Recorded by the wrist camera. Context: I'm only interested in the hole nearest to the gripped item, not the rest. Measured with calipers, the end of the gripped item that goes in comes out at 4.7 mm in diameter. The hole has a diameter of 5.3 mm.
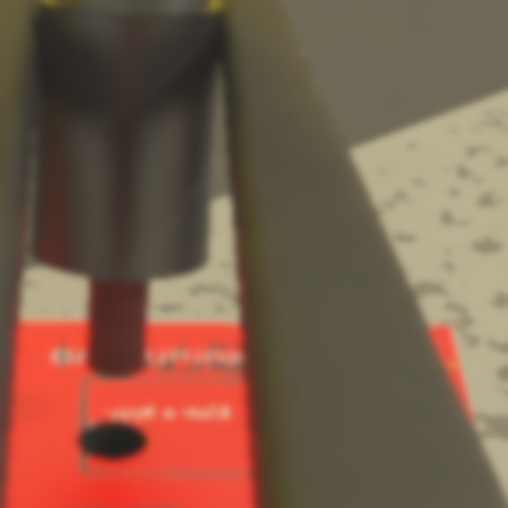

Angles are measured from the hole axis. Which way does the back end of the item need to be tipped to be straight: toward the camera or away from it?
The back end needs to be tipped toward the camera.
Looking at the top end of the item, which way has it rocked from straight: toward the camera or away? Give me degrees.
Away from the camera, 14°
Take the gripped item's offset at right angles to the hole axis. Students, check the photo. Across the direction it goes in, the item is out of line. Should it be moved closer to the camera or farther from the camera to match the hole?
Closer
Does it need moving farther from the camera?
No.
